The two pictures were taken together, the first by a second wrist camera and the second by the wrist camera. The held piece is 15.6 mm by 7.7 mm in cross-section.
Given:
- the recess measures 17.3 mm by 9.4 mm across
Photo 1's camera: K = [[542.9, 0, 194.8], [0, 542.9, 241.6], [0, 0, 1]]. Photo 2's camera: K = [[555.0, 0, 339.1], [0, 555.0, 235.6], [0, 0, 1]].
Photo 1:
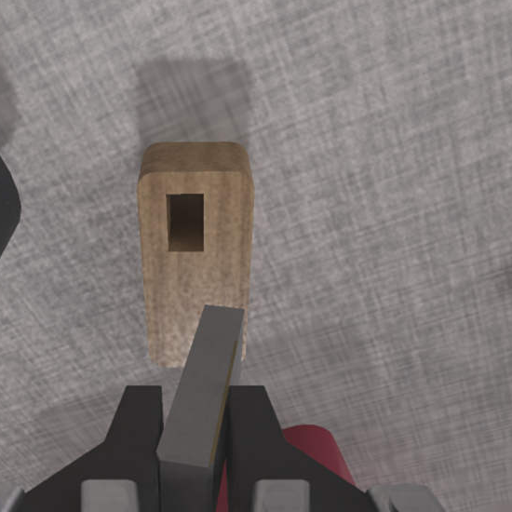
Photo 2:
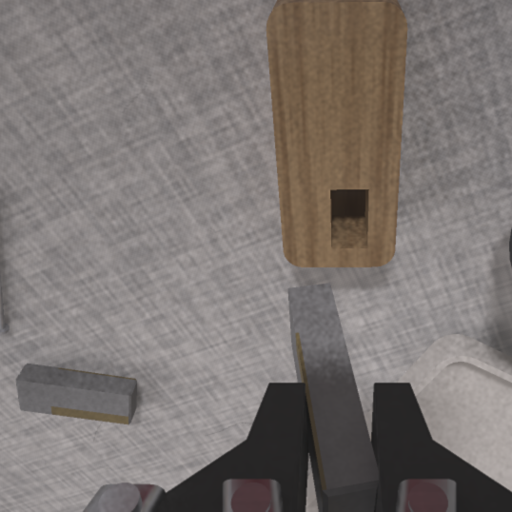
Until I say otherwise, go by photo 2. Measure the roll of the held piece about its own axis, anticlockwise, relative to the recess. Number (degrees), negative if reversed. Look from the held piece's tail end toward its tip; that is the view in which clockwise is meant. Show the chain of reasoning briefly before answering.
Across its tip, its midline runs from (292, 314) to (326, 310)
Matched to the recess, that would run from (292, 314) to (326, 310)
So it's rolled about 0°
So: 0
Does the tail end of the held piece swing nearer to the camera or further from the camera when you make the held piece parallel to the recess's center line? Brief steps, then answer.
If it were straight, the held piece would be seen about 41° from end-on
It's seen about 48° from end-on
Its tail end leans 48 - 41 = 7° further from the camera, so its tip points nearer to the camera
So: nearer
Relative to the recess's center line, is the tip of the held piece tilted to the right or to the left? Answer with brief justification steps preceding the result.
Tip at (309, 312)
30 mm back along its center line: (339, 460)
If it were straight, that would be at (300, 449)
The difference has a component of 39.6 px to the right
At about 6.84 px/mm, that's 39.6 / 6.84 = 5.8 mm
Its tail end leans asin(5.8 / 30) = 11° that way, so its tip points to the left
So: left
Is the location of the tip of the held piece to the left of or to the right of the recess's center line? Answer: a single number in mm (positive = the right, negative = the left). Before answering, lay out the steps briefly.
Tip at (309, 312), recess at (349, 220)
Gap along the axis ≈ 39.0 mm
Pushed straight in, it lands at (316, 209)
Its miss has a component of 33.1 px to the left
Scale that way ≈ 4.0 px/mm
Offset = 33.1 / 4.0 = 8.3 mm
So: -8.3
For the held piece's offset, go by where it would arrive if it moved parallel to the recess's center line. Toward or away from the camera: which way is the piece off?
Toward the camera
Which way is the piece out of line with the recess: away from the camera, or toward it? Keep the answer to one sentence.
It is out of line toward the camera.
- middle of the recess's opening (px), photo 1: (185, 223)
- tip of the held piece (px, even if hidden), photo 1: (223, 338)
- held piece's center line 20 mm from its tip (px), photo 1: (206, 408)
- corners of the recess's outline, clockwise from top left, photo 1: (165, 193), (203, 193), (203, 251), (168, 252)
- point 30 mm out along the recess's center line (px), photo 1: (183, 297)
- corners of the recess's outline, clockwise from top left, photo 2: (330, 189), (369, 189), (367, 248), (331, 248)
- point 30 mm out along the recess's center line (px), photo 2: (351, 295)
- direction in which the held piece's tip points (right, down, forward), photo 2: [-0.19, -0.63, 0.75]
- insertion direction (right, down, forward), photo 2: [0.00, -0.54, 0.84]
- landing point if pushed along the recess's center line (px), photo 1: (217, 234)
